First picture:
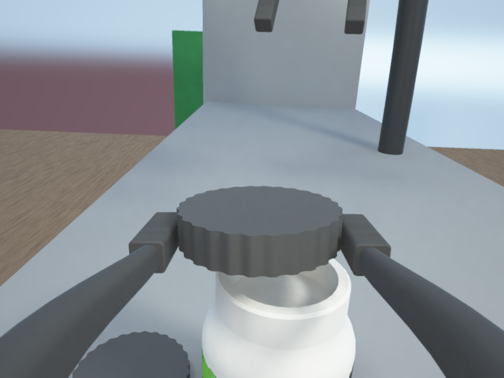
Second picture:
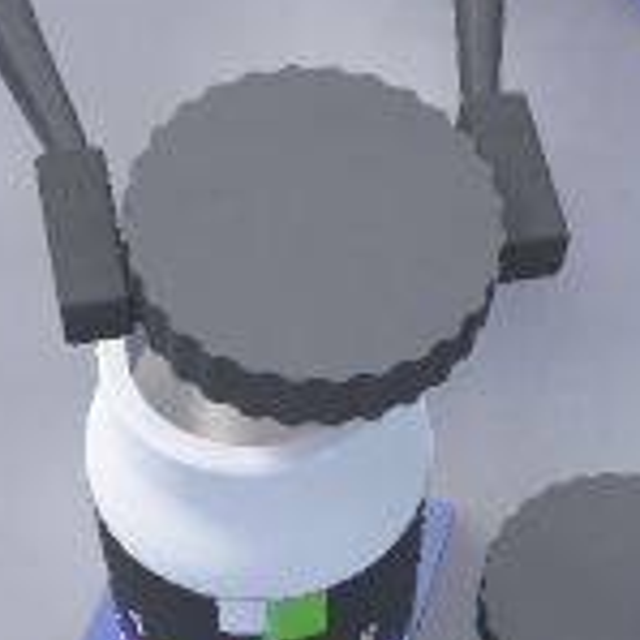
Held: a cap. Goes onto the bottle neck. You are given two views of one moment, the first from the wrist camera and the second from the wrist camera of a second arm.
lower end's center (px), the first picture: (259, 239)
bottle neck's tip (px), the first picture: (282, 271)
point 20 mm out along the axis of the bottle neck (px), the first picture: (286, 219)
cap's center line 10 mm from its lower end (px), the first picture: (259, 210)
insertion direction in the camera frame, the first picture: [-0.04, 0.94, 0.34]
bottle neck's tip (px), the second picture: (253, 340)
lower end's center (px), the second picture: (309, 267)
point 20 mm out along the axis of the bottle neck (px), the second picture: (249, 249)
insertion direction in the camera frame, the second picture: [0.02, 0.48, 0.88]
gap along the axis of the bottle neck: 12.9 mm
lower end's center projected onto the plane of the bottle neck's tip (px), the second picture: (309, 324)
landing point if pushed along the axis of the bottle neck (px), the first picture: (257, 272)
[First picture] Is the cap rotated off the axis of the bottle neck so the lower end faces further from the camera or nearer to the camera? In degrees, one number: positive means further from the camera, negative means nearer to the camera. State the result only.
-5.4
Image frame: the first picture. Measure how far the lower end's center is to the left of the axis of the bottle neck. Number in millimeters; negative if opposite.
8.7
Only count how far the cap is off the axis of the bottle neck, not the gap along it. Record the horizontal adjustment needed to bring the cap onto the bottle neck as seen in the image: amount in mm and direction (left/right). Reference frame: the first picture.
8.7 mm right
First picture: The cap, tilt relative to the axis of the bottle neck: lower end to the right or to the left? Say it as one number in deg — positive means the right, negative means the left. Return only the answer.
2.4
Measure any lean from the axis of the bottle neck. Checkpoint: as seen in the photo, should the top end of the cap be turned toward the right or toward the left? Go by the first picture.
right
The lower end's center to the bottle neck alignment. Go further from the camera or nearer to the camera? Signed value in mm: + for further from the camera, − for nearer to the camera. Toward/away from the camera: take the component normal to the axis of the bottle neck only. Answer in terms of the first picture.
1.7
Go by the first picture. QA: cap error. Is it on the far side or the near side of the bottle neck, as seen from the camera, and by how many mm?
Near side, 1.7 mm
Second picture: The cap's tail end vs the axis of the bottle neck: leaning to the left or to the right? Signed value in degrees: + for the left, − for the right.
-3.1
